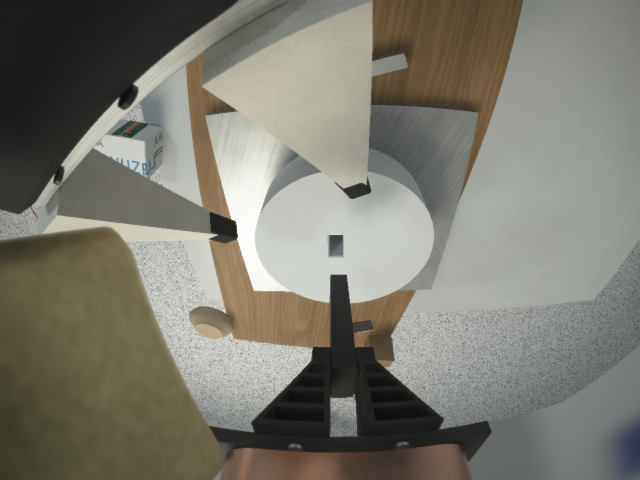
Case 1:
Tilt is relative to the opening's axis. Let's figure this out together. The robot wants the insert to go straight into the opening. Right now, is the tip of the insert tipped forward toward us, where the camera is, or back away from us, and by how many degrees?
Back away from us, 19.8 degrees.

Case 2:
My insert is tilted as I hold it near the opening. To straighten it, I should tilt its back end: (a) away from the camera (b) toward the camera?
a

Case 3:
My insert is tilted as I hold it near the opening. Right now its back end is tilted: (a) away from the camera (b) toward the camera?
b

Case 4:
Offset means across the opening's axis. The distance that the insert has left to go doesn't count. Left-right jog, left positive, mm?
1.2 mm

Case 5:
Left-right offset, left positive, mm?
-1.2 mm

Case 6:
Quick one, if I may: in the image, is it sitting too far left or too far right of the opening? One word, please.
right

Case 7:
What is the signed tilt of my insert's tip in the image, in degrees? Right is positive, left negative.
-1.7°

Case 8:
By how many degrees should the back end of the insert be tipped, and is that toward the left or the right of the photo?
1.7°, toward the left.
